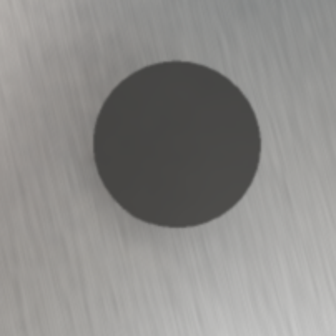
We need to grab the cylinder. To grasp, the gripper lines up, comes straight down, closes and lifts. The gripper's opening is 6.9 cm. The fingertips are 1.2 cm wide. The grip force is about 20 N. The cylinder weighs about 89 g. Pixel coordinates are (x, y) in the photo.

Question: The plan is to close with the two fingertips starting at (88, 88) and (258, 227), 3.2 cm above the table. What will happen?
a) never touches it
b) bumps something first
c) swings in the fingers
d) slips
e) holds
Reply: e
